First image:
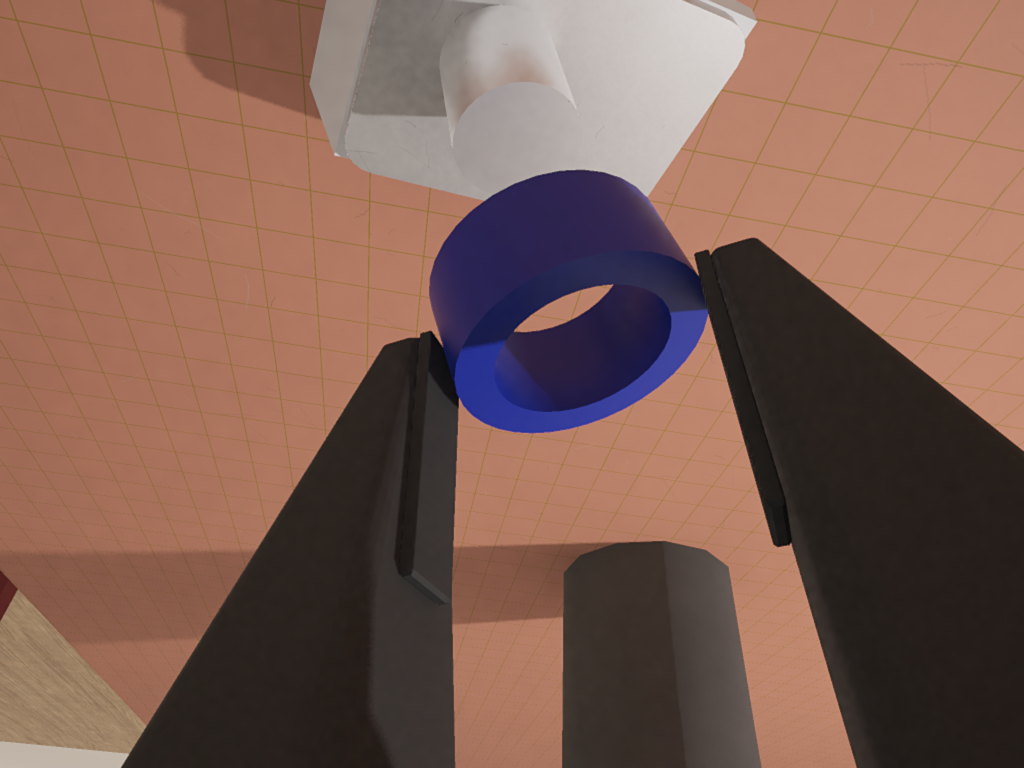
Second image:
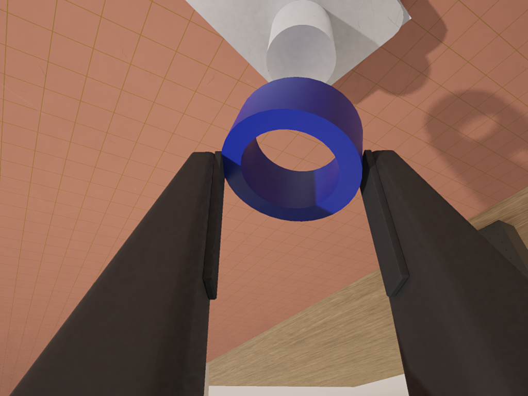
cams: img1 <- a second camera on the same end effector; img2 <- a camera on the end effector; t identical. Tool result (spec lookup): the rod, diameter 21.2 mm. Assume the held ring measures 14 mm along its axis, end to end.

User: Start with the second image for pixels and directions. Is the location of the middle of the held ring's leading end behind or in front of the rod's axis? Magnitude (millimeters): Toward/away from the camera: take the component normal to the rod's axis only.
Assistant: behind, 4.5 mm
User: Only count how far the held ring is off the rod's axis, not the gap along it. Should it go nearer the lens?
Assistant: Yes
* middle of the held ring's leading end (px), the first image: (546, 272)
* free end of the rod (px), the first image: (517, 143)
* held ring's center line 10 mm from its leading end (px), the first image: (572, 328)
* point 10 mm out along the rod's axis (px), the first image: (528, 182)
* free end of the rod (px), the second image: (300, 61)
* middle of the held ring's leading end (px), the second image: (298, 136)
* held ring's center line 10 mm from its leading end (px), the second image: (291, 160)
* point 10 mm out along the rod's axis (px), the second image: (300, 76)
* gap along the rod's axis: 33.3 mm
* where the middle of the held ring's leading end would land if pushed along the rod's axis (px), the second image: (299, 75)
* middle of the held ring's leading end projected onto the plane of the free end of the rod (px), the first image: (508, 120)
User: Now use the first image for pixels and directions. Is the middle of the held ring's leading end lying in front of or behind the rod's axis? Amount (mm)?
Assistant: in front, 4.5 mm
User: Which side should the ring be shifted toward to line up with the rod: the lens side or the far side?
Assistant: the far side
